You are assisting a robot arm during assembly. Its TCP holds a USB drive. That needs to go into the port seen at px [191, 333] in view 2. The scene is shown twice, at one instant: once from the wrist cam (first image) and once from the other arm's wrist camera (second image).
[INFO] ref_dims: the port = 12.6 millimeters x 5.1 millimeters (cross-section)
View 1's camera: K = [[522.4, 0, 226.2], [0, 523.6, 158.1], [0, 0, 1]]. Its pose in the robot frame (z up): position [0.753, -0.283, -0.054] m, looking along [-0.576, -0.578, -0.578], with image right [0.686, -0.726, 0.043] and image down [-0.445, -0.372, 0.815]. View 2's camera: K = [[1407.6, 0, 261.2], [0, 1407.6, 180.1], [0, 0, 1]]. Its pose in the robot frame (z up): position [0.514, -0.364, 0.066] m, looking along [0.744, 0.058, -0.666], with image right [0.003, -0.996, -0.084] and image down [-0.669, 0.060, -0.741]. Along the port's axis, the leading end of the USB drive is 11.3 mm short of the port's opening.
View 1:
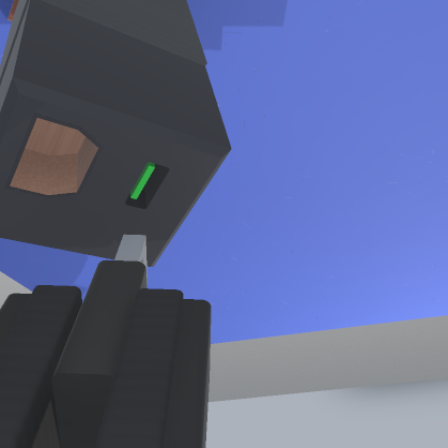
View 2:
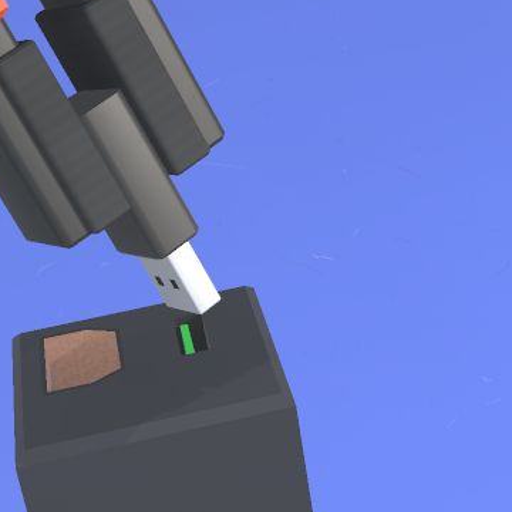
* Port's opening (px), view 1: (146, 186)
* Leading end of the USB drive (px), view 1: (135, 259)
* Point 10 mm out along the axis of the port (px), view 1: (150, 221)
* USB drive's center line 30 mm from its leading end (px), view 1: (101, 375)
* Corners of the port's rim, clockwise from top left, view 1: (148, 161), (170, 168), (145, 209), (123, 204)
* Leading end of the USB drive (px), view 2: (194, 303)
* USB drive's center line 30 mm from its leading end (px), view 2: (103, 146)
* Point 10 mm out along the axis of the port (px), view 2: (181, 283)
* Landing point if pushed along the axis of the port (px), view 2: (205, 362)
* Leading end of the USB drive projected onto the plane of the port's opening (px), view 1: (132, 219)

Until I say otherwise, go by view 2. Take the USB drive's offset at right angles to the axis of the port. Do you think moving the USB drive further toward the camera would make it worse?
Yes

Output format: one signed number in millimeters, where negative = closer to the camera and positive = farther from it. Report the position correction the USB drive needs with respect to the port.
10

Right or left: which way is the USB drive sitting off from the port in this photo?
right

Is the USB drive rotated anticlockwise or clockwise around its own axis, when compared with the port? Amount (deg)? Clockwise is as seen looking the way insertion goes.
Anticlockwise, 26 degrees

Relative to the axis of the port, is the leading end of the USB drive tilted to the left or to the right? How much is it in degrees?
Right, 18 degrees

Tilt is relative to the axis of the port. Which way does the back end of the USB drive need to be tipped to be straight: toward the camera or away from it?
The back end needs to be tipped toward the camera.

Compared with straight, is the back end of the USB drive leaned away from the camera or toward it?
Away from the camera
